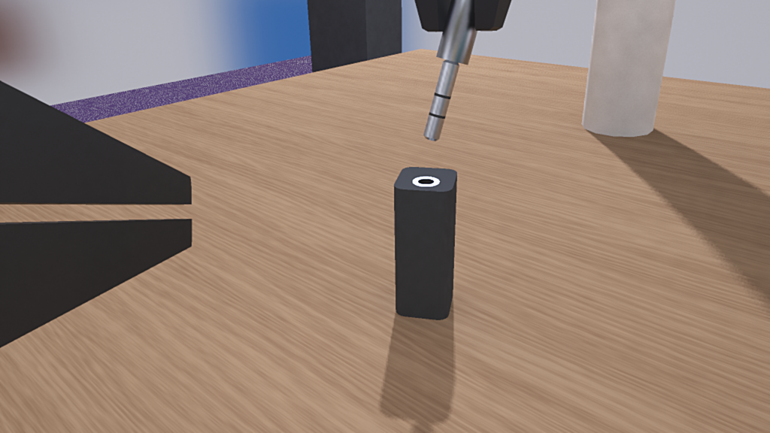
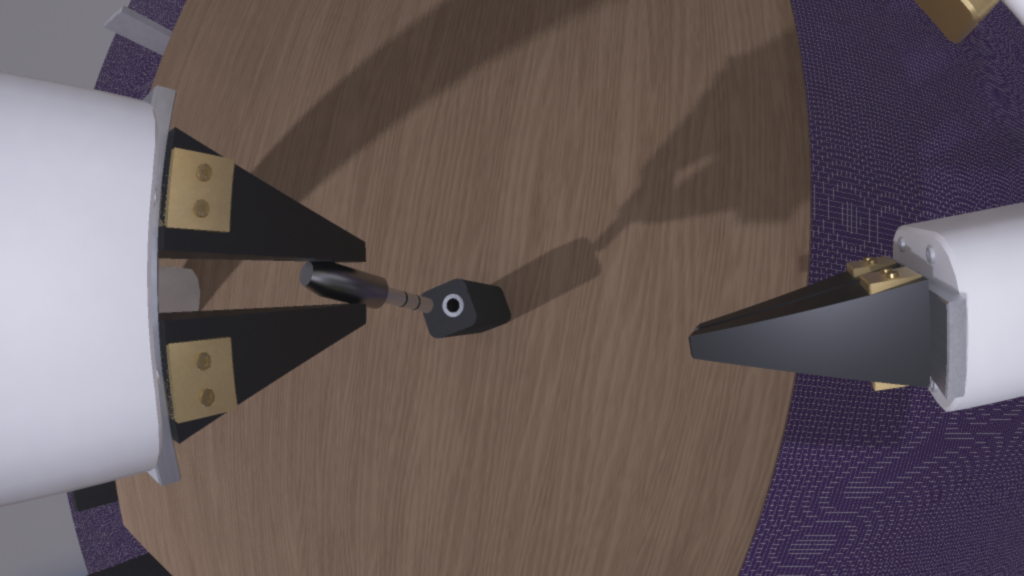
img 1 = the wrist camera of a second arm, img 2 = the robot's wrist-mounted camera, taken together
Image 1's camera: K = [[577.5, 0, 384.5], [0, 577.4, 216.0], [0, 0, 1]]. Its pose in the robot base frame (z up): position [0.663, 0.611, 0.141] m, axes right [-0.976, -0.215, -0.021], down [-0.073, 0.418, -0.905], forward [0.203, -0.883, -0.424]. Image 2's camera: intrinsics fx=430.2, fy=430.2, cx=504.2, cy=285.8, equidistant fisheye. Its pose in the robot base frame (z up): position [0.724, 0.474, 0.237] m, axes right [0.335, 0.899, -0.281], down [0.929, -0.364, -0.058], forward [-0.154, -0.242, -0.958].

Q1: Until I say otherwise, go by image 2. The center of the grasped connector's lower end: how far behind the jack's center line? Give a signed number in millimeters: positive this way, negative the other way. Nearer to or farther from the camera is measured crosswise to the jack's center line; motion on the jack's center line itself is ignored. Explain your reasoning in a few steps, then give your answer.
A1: Image 2: leading end at (429, 306), jack at (453, 305)
Image 1: leading end at (430, 139), jack at (425, 181)
Let g be the gap along the axis, d the offset away from image 2's camera, and s the offset downward in image 2
s ≈ 0.7 mm
In image 2 it looks 10.2 mm out along the axis: 0.39 g + 0.92 d = 10.2
In image 1 it looks 16.2 mm out along the axis: 0.93 g + 0.32 d + 0.19 s = 16.2
Solving: g = 15.8 mm, d = 4.4 mm
Answer: 4.4

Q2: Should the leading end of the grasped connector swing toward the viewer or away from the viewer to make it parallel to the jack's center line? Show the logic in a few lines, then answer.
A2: Leading end at (429, 306)
50 mm back along its center line: (334, 281)
If it were straight, that would be at (360, 303)
The difference has a component of 30.2 px away from the viewer
At about 2.37 px/mm, that's 30.2 / 2.37 = 12.7 mm
Its tail end leans asin(12.7 / 50) = 15° that way, so its leading end points toward the viewer
Answer: away
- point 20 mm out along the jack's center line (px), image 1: (426, 131)
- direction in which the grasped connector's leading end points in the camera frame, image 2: [0.51, 0.20, 0.84]
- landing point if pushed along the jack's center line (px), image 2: (444, 306)
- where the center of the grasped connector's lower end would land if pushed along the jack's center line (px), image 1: (430, 177)
